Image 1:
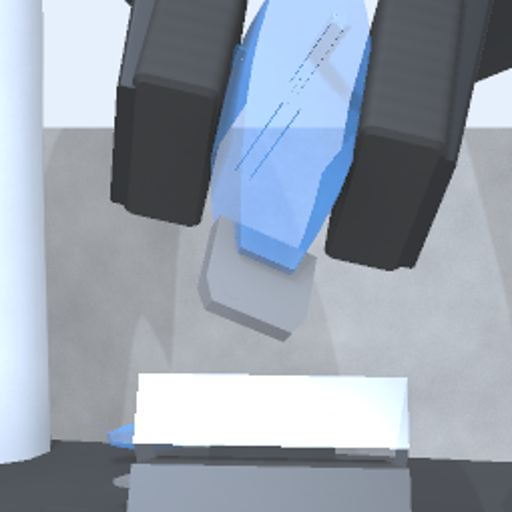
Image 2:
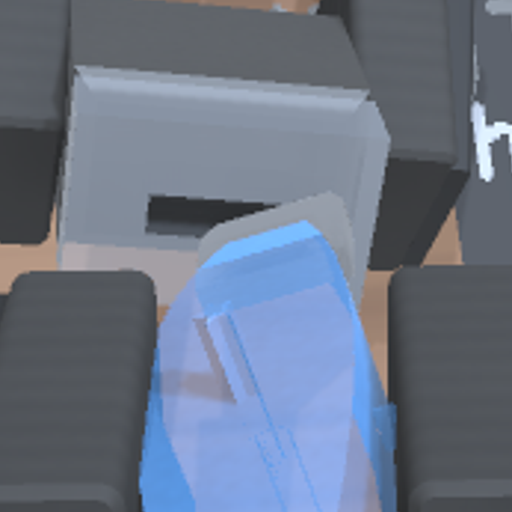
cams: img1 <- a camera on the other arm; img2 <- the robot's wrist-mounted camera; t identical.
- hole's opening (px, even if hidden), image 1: [273, 421]
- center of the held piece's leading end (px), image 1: [248, 321]
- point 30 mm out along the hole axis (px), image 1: [282, 146]
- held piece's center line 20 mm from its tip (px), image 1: [284, 140]
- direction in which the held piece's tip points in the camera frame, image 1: [-0.15, 0.86, -0.48]
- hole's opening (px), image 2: [222, 219]
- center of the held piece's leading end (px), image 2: [275, 219]
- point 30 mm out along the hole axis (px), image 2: [274, 482]
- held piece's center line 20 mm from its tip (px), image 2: [272, 387]
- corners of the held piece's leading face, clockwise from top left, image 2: [216, 224], [327, 191], [335, 214], [224, 246]
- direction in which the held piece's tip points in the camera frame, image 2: [0.03, -0.46, 0.89]
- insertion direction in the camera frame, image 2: [-0.10, -0.47, 0.88]
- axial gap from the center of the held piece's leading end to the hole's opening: 7.1 mm
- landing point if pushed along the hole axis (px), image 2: [263, 169]
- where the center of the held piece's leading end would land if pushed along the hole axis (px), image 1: [245, 395]

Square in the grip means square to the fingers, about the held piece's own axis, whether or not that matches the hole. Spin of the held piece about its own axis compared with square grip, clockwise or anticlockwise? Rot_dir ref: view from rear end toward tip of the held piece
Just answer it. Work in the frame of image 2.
anticlockwise

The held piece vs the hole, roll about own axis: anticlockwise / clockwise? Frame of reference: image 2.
anticlockwise

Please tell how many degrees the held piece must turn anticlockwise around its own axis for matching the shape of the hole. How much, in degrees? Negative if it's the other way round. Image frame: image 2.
-26

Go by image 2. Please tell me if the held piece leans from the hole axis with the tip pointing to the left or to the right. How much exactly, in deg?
7 deg right

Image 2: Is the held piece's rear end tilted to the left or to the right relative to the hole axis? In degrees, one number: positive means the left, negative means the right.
7

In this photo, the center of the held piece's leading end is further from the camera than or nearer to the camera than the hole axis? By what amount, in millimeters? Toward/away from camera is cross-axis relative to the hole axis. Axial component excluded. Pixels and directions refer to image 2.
2.9 mm nearer

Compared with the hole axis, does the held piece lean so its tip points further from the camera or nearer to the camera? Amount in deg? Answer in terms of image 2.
3 deg further

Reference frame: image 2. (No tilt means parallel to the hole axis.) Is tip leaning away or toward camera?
away

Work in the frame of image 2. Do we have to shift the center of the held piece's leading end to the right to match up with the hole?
no

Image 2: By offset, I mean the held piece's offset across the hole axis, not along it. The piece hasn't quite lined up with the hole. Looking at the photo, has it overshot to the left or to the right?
It has overshot to the right.

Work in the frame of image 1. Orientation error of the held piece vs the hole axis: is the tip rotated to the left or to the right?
left
